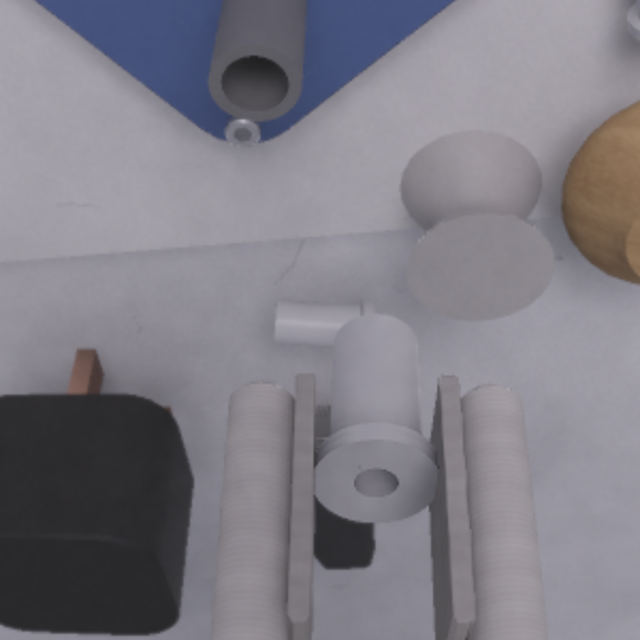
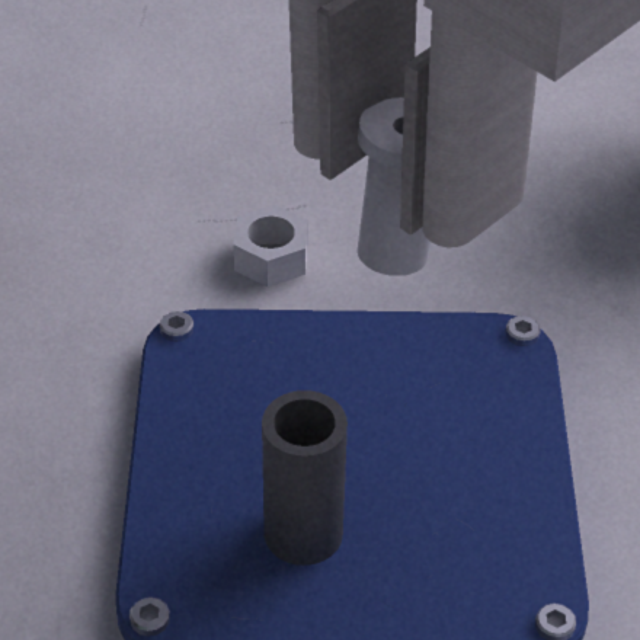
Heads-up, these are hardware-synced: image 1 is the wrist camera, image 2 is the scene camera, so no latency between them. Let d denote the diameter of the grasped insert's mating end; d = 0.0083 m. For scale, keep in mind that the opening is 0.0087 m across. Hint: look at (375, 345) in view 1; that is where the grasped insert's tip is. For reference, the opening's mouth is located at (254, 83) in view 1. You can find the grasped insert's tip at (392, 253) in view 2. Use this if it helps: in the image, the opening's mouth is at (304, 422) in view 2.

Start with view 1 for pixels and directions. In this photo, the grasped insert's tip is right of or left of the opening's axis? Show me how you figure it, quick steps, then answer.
Tip at (375, 345), opening at (254, 83)
Gap along the axis ≈ 43.6 mm
Pushed straight in, it lands at (370, 89)
Its miss has a component of 116.3 px right
Scale that way ≈ 7.83 px/mm
Offset = 116.3 / 7.83 = 14.9 mm
Answer: Right

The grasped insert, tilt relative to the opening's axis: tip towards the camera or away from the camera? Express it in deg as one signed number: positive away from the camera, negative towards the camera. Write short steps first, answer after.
Tip at (375, 345)
10 mm back along its center line: (375, 418)
If it were straight, that would be at (376, 426)
The difference has a component of 7.1 px towards the camera
At about 6.64 px/mm, that's 7.1 / 6.64 = 1.1 mm
Its rear end leans asin(1.1 / 10) = 6° that way, so its tip points away from the camera
Answer: 6
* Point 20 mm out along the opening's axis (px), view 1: (242, 184)
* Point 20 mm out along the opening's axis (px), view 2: (305, 324)
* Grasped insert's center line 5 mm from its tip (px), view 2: (397, 219)
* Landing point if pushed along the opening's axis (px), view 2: (378, 484)

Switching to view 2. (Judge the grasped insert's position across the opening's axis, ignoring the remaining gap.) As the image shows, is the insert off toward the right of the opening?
Yes
